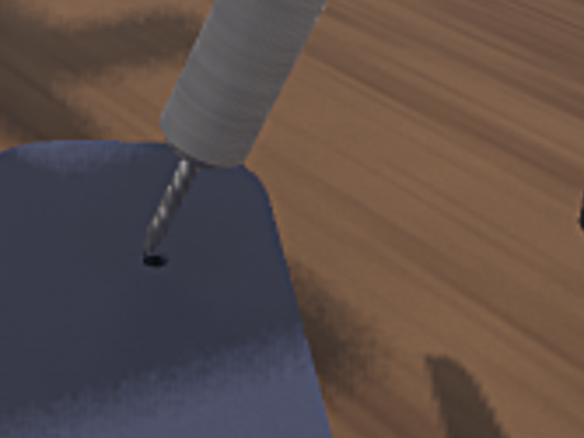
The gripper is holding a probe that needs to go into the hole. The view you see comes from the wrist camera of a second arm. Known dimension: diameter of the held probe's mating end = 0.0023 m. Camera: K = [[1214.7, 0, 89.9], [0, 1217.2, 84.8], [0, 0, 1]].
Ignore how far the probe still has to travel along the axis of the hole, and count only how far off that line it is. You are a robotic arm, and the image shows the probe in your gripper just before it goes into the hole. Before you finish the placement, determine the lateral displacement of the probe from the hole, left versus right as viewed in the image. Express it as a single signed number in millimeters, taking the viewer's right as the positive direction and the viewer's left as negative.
-1 mm
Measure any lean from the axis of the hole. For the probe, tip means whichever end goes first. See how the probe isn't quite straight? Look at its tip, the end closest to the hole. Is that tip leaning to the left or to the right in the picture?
Left
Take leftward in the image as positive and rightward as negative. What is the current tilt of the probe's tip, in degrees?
19°
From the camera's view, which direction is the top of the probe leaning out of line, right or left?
Right
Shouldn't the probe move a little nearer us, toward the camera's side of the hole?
No
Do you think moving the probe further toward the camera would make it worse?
Yes
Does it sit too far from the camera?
No.
